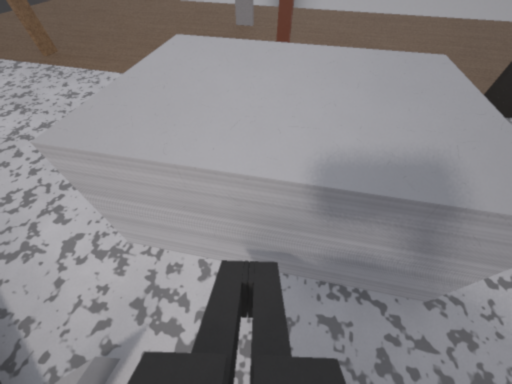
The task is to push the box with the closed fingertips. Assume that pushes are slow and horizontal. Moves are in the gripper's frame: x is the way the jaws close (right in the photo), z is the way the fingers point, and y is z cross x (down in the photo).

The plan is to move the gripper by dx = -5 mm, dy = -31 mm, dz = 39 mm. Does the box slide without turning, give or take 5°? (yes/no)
no

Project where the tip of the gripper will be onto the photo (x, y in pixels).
(245, 197)

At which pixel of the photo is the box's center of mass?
(284, 150)

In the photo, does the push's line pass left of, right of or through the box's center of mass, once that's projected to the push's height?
Left of it

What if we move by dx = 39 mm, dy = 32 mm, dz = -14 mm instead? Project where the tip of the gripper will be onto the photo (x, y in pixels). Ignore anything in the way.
(327, 357)

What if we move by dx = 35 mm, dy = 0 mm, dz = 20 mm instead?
(309, 258)

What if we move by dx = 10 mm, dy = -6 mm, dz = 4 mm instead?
(269, 262)
